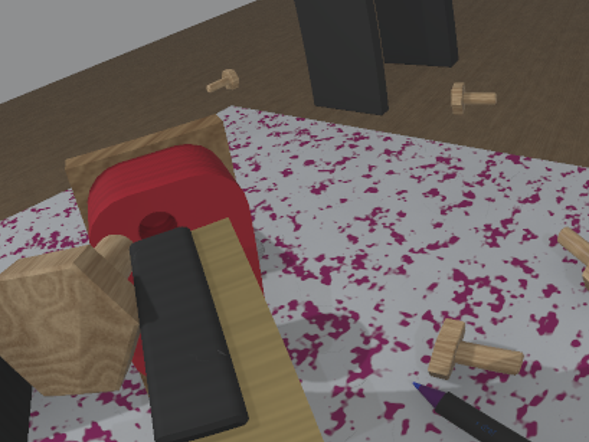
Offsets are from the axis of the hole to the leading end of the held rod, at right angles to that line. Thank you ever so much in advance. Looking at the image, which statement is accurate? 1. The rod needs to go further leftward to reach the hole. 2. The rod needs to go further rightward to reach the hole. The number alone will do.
2
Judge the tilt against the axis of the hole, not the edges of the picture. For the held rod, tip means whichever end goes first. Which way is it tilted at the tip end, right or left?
right
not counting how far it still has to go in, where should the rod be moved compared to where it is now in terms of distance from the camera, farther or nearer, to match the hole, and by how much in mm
farther, 5 mm
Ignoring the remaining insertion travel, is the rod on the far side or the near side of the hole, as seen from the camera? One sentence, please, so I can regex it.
It is on the near side.
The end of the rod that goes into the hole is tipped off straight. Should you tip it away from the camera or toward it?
toward
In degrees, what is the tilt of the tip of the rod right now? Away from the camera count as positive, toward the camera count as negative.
+15°
